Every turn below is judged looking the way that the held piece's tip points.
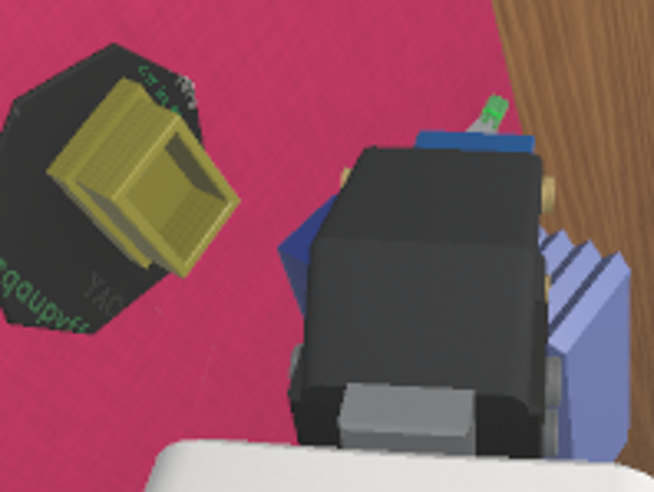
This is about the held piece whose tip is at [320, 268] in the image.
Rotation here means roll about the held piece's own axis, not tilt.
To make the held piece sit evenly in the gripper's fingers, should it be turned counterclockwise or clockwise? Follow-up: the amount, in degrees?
10.6° clockwise
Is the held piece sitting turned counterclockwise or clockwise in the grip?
Counterclockwise
